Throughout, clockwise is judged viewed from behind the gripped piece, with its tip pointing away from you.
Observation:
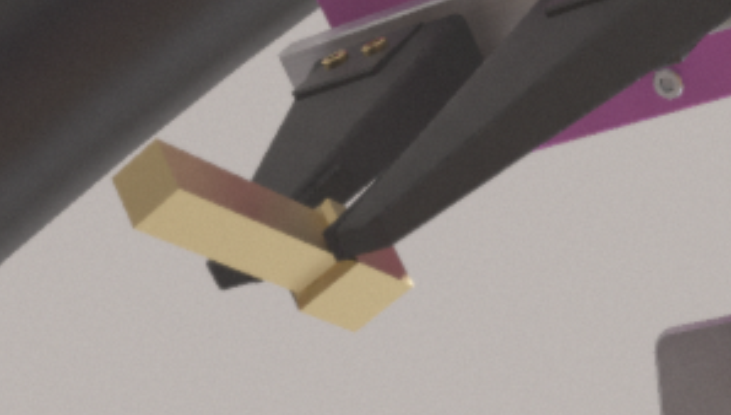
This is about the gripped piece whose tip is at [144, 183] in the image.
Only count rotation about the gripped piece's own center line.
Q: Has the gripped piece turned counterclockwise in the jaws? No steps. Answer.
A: No

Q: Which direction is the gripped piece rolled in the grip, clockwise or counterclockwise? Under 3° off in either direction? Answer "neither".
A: Clockwise
